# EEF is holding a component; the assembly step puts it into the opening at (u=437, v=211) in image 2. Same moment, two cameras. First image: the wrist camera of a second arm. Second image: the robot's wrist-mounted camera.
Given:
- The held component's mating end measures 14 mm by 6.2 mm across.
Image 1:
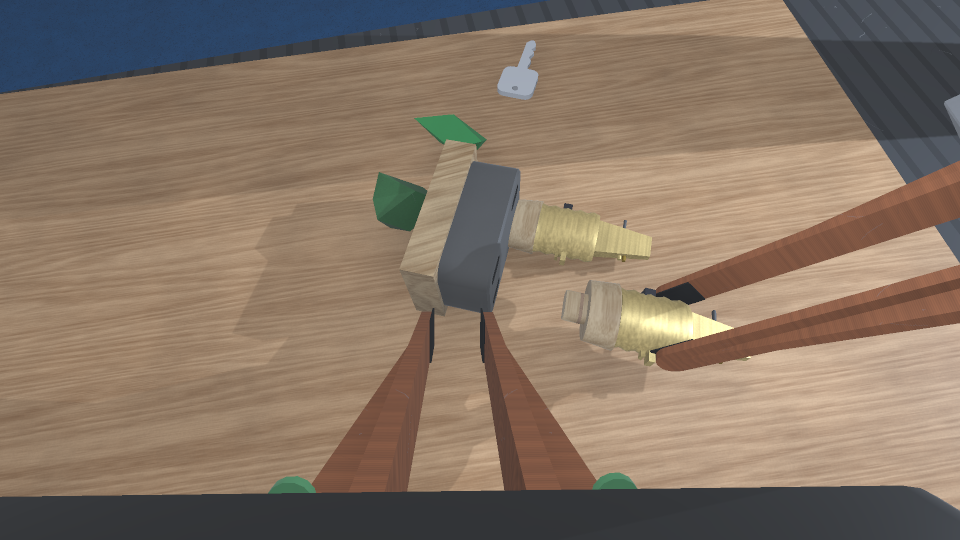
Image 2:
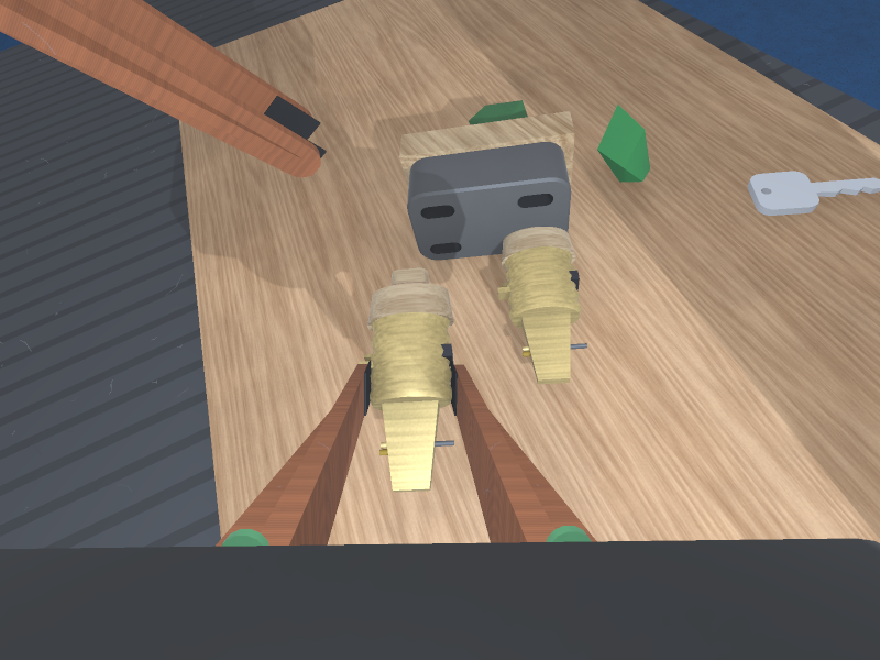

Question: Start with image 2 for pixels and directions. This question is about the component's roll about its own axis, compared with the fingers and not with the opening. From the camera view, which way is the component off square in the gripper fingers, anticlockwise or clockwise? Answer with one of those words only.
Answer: anticlockwise

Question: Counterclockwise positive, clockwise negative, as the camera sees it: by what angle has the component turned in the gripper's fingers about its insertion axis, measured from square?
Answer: 8°

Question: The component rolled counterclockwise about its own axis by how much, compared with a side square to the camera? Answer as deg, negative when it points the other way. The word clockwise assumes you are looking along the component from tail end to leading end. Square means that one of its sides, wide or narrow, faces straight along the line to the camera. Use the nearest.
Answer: +8

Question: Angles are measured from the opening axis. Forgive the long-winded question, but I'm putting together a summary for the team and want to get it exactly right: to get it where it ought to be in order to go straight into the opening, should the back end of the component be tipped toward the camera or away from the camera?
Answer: Toward

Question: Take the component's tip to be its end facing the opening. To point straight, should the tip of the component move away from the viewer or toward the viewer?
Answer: away

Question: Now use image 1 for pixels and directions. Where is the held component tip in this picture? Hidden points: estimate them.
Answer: [564, 304]

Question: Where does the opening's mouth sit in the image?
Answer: [495, 269]

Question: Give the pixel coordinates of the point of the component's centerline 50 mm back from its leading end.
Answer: [679, 331]

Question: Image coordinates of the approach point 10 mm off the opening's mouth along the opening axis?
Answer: [517, 274]

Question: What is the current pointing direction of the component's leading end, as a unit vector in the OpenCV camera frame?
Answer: [-0.97, -0.23, 0.02]

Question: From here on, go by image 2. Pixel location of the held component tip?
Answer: [410, 272]

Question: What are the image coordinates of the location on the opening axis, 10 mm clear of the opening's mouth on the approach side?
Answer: [437, 229]

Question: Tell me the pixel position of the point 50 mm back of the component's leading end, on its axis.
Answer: [411, 399]

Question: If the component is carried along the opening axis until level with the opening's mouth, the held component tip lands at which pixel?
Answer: [413, 213]

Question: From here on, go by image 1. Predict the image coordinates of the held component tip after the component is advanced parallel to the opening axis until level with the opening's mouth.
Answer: [490, 288]

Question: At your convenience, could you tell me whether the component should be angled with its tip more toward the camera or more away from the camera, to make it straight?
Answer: Away
